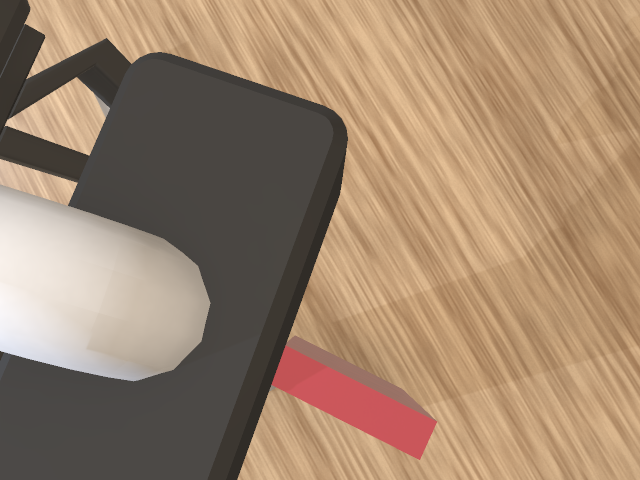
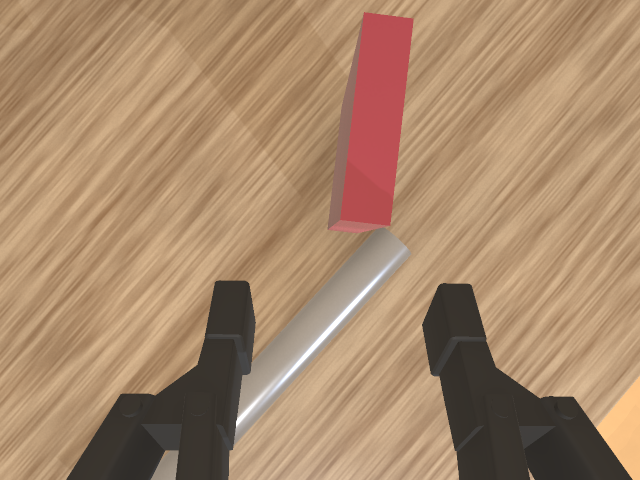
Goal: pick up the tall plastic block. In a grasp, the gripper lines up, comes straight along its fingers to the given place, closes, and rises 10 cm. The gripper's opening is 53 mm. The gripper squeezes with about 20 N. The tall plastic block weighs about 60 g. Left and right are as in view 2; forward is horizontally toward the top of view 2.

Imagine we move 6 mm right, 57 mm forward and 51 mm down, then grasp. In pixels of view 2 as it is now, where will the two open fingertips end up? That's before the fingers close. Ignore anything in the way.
(284, 149) and (410, 151)

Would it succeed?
Yes.

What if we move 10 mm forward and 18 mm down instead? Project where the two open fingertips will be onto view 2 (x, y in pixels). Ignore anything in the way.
(259, 266) and (414, 268)
